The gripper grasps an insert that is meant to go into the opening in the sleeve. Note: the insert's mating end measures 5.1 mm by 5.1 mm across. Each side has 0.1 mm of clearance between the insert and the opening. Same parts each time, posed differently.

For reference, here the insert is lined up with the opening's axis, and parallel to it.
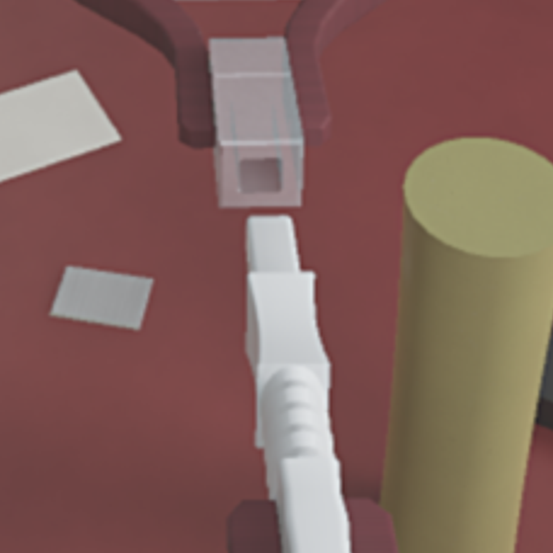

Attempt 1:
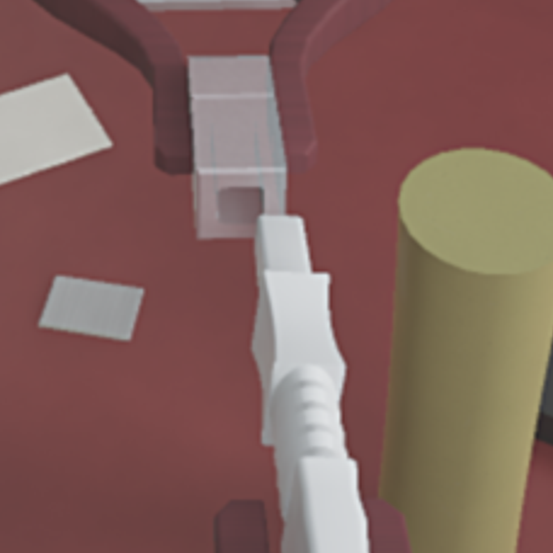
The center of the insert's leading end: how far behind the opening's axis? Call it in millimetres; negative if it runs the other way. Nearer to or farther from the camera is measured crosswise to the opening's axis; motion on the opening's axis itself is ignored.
+4.3
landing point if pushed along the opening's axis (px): [277, 231]
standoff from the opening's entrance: 0.2 mm

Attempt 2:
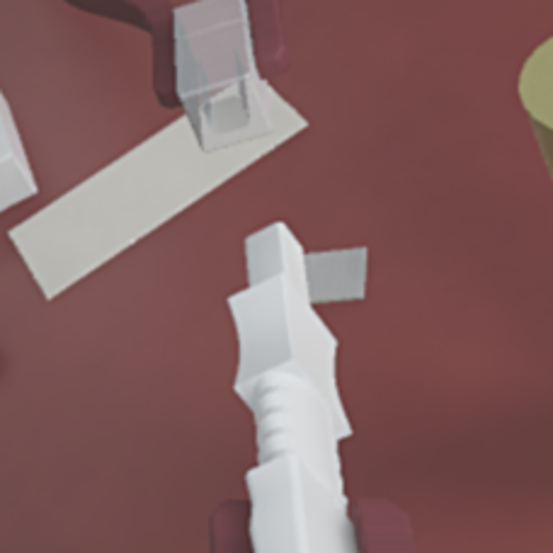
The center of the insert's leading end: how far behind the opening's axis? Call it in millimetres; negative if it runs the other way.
-0.6
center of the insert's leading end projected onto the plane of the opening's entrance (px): [255, 108]
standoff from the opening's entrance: 27.5 mm

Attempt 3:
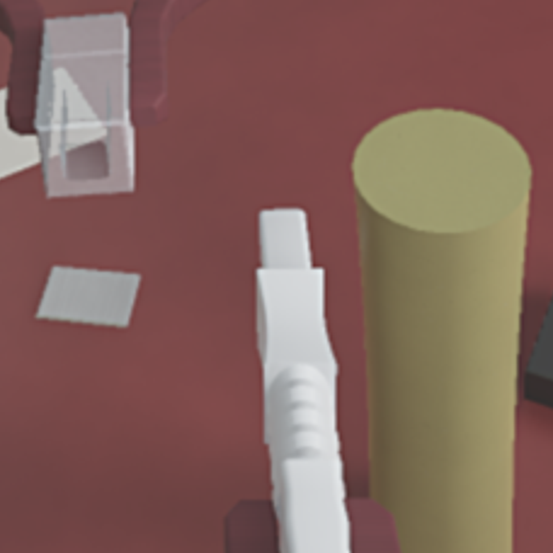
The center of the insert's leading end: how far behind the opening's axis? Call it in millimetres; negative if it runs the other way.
+9.4
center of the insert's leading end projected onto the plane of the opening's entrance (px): [280, 217]
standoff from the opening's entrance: 1.6 mm

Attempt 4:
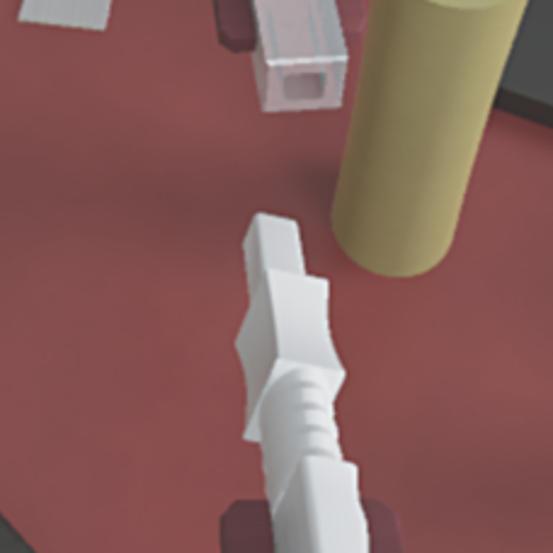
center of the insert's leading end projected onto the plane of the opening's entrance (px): [245, 93]
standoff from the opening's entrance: 20.6 mm

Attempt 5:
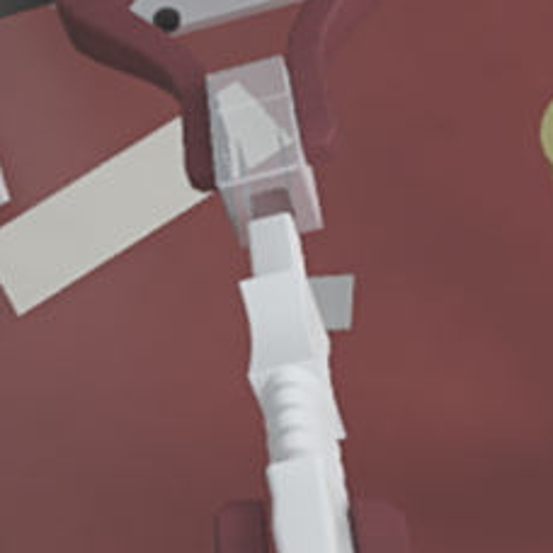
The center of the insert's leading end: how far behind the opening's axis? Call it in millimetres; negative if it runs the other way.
0.0
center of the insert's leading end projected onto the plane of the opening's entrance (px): [269, 208]
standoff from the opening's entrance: 4.3 mm

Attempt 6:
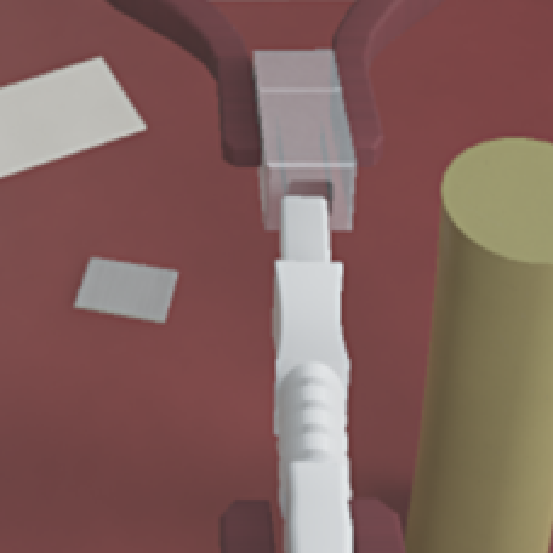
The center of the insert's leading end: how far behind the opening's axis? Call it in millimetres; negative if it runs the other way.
-0.4
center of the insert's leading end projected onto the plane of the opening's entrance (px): [300, 197]
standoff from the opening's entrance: 2.7 mm

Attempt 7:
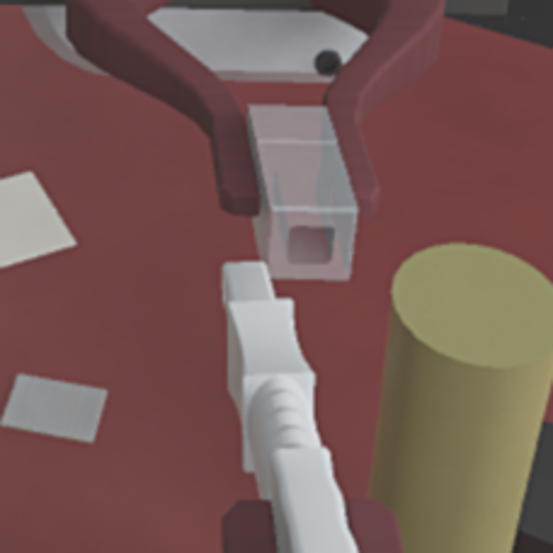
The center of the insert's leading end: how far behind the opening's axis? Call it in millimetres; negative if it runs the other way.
+2.8
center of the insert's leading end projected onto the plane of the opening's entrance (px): [243, 278]
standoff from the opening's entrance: 0.4 mm
